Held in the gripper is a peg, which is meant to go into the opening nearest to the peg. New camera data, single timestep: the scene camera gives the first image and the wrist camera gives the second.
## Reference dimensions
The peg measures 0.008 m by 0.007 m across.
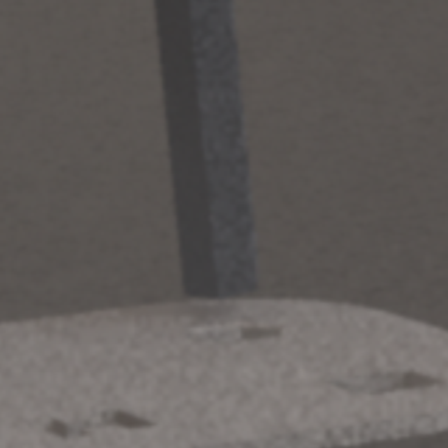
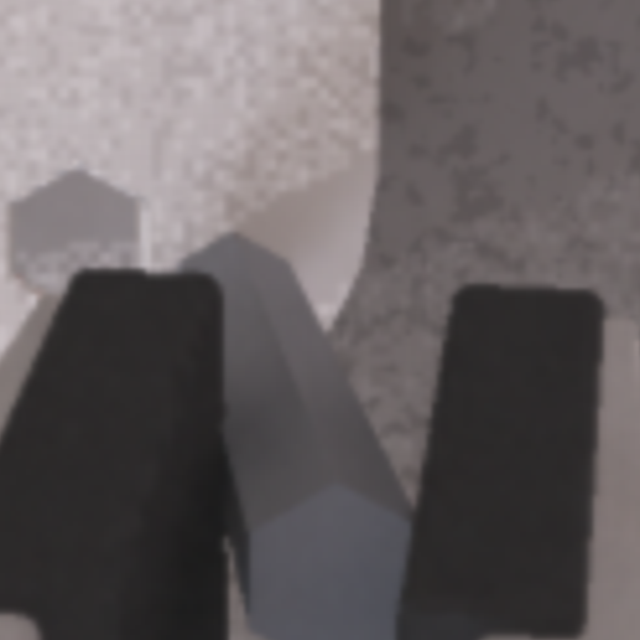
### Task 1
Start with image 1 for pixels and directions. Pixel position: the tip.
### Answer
[221, 285]

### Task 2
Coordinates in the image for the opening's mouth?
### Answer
[235, 332]

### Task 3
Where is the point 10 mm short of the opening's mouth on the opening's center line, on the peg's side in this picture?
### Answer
[230, 226]

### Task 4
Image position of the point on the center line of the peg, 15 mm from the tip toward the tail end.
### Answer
[207, 136]

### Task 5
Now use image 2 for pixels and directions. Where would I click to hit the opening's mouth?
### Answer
[78, 240]

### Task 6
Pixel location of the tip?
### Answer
[233, 292]

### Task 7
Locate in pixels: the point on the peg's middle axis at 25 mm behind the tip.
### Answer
[257, 359]

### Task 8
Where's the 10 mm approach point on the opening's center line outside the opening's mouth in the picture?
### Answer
[102, 279]

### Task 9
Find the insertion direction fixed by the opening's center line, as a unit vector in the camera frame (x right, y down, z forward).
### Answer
[-0.29, -0.32, 0.90]

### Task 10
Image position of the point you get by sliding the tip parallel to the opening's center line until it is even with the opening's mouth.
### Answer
[225, 281]

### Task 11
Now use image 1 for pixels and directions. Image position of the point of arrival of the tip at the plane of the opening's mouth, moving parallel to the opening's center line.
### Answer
[223, 314]

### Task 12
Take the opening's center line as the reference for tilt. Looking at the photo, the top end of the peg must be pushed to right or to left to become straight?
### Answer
right

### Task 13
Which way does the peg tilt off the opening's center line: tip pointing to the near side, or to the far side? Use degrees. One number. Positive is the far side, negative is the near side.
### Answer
+10

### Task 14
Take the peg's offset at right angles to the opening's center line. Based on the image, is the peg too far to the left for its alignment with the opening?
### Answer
Yes

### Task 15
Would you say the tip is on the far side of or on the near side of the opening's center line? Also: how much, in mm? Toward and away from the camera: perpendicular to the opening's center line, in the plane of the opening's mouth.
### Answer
9.8 mm to the far side

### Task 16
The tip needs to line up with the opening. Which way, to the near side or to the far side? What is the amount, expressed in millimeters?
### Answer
9.8 mm to the near side

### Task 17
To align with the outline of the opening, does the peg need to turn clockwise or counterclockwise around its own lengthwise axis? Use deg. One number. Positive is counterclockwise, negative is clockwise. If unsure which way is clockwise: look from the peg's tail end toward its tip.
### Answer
0

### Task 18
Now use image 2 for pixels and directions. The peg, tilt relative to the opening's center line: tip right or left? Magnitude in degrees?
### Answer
8 deg right
